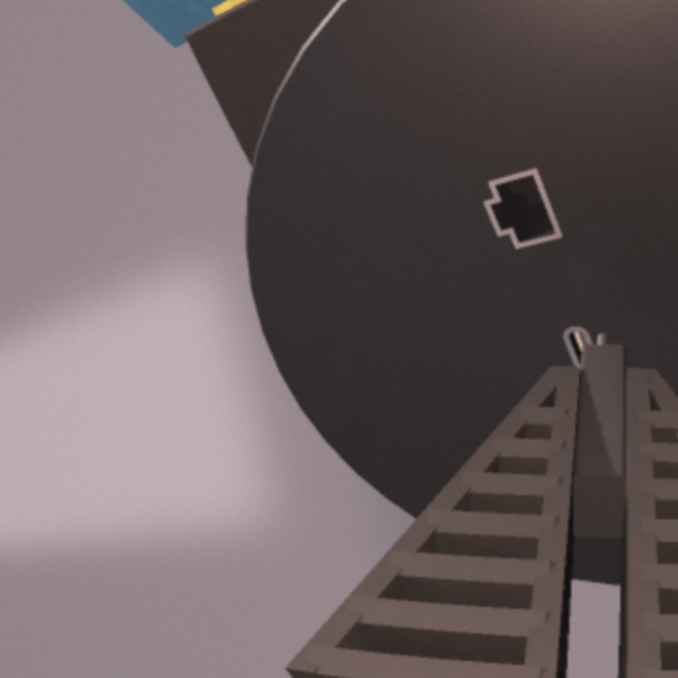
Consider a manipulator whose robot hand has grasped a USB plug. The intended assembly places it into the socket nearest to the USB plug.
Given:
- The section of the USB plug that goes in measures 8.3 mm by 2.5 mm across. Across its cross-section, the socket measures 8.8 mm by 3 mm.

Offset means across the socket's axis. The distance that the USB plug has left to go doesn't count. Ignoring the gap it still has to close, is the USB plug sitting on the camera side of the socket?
Yes
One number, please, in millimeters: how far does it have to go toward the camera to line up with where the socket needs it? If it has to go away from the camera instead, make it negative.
-7 mm
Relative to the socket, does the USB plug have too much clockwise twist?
Yes.
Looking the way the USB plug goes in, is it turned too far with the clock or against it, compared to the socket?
With it
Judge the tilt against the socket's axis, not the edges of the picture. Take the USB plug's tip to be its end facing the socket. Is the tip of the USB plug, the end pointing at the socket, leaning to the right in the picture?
No
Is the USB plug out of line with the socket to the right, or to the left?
right
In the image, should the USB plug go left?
Yes
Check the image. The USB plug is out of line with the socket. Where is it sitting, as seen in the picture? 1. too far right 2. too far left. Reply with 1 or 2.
1
